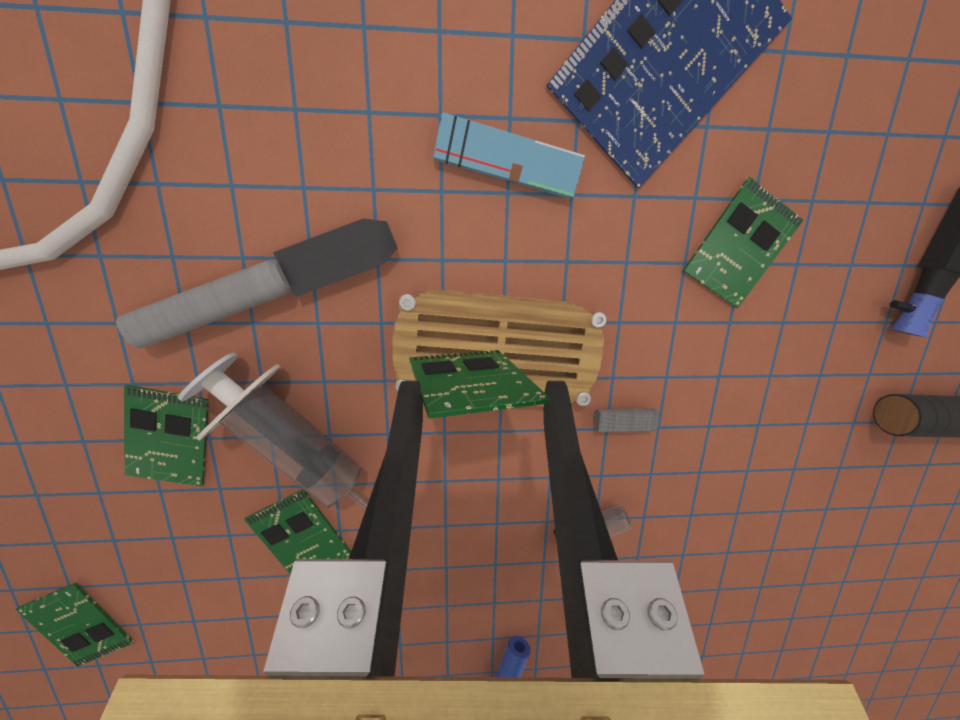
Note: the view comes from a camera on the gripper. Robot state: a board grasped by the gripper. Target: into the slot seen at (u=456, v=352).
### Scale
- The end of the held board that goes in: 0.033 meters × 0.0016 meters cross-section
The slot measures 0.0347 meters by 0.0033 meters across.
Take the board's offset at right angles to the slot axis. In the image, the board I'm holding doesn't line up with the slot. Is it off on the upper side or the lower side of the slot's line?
upper
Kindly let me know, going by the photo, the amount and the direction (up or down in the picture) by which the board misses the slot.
Up, 6.1 mm
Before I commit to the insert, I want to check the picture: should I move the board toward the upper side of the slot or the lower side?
Move it toward the lower side in the picture.
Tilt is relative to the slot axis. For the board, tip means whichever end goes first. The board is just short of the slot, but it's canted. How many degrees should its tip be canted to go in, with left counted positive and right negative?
-11°
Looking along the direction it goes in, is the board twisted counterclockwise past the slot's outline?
Yes.
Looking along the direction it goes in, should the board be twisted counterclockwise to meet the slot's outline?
No.
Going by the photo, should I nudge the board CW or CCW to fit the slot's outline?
Nudge it 6° CW.
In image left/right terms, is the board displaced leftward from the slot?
Yes
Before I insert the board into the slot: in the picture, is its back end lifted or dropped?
Dropped
